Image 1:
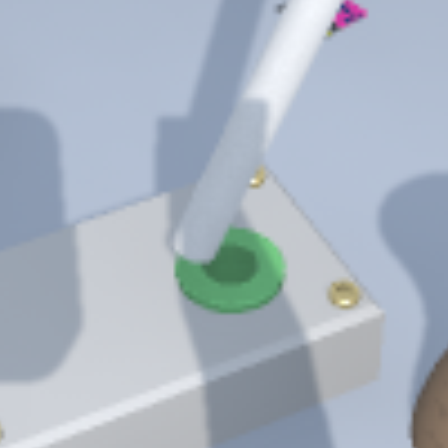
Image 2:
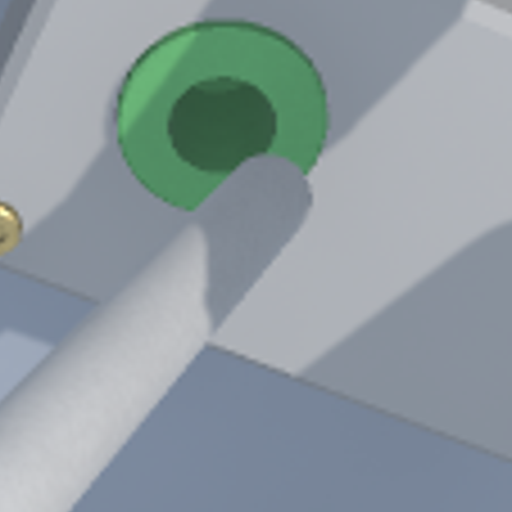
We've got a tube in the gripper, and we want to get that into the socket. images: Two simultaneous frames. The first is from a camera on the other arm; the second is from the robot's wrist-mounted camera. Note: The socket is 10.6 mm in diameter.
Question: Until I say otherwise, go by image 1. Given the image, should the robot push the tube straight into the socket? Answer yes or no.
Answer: No. Tilt the tube's rear end 20.8° to the left and 5.3° nearer to the camera, pivoting on its leading end. Shift the tube 7 mm to the right. Then guide it straight in.

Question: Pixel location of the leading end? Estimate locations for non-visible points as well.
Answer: [193, 246]

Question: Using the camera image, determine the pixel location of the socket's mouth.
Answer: [230, 264]

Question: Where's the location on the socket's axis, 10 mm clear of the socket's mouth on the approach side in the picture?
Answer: [230, 226]

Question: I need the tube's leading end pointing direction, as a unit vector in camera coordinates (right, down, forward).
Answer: [-0.33, 0.78, 0.54]

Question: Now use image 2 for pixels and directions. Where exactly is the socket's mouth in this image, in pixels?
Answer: [222, 126]

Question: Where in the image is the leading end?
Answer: [268, 197]

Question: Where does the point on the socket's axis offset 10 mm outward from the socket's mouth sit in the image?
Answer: [225, 175]

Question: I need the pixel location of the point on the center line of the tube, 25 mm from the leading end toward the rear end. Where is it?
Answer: [200, 271]

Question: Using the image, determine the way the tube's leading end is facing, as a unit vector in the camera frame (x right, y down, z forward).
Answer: [0.33, -0.35, 0.88]

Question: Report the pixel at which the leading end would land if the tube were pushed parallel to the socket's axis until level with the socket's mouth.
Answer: [266, 172]

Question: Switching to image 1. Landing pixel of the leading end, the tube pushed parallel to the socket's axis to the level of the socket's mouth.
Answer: [193, 265]

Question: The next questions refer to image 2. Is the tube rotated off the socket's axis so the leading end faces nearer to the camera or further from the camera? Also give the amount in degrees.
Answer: 15.4° further

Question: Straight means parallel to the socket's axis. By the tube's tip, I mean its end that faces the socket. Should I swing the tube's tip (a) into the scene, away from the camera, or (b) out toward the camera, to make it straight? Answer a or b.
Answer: b
